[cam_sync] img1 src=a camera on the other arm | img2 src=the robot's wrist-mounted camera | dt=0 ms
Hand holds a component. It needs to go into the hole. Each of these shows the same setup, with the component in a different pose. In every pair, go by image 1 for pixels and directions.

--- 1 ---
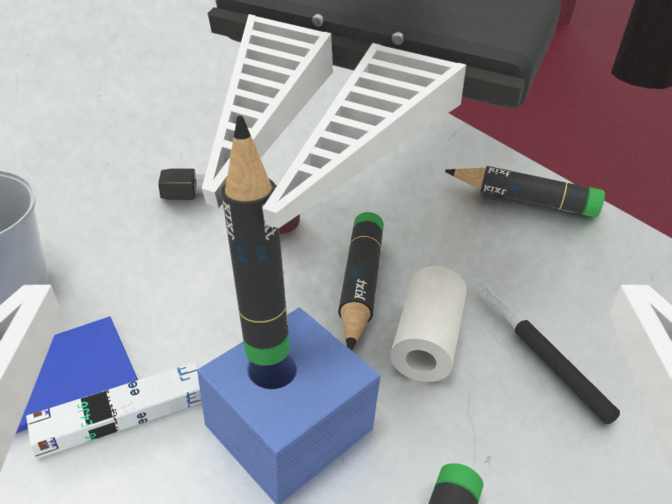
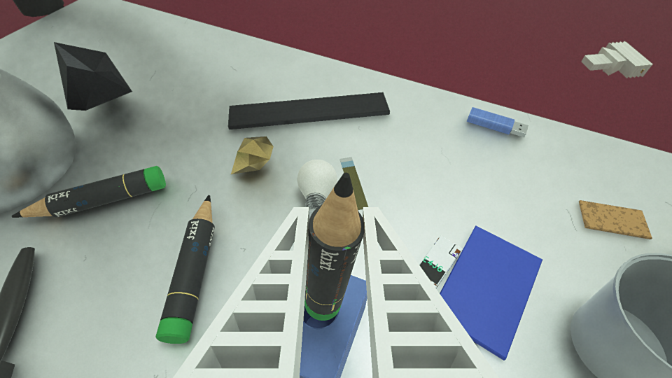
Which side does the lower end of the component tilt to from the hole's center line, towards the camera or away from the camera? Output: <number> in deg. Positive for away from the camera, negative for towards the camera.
-4
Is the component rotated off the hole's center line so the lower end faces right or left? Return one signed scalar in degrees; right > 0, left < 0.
3
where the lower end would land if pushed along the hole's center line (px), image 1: (268, 365)
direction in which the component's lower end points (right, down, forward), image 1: [0.02, 0.80, 0.60]

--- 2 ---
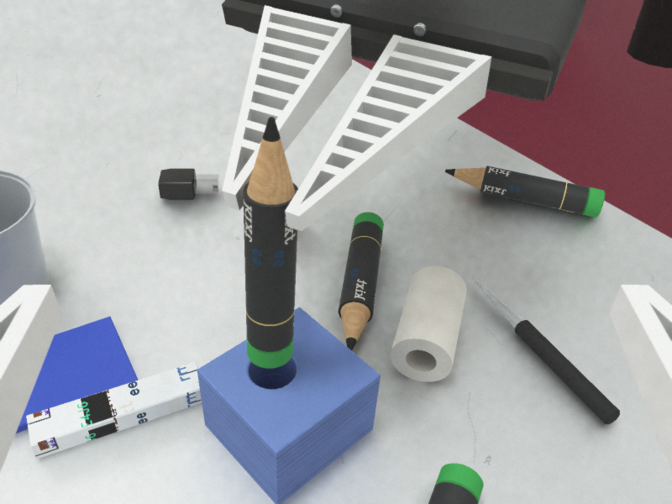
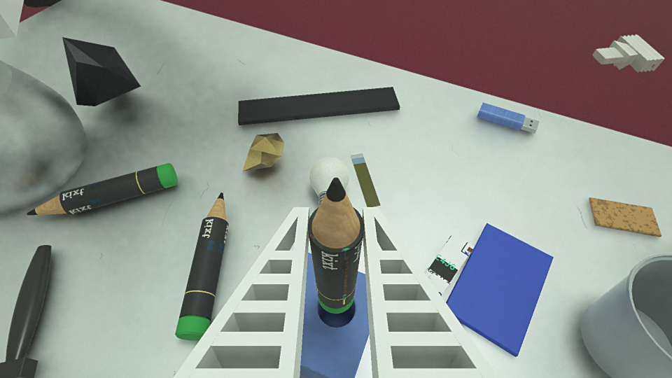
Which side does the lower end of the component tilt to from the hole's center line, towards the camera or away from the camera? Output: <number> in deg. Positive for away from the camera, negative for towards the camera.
-2
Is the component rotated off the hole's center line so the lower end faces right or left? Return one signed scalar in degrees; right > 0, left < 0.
-1
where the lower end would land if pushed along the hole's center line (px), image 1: (270, 372)
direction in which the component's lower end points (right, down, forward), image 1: [-0.07, 0.78, 0.62]
